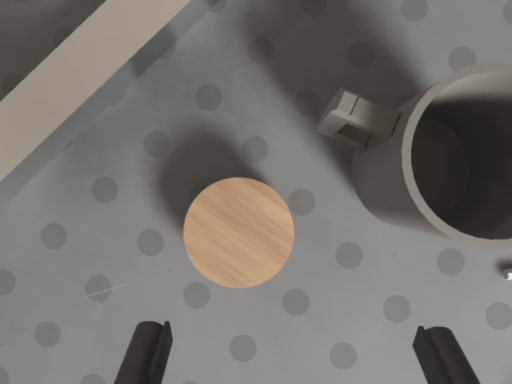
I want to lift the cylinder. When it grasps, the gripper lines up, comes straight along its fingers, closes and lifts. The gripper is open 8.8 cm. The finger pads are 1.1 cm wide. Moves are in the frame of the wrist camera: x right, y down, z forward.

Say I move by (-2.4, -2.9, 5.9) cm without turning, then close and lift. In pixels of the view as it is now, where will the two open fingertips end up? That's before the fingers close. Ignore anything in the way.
(152, 232) and (317, 234)

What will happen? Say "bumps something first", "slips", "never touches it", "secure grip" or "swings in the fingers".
secure grip
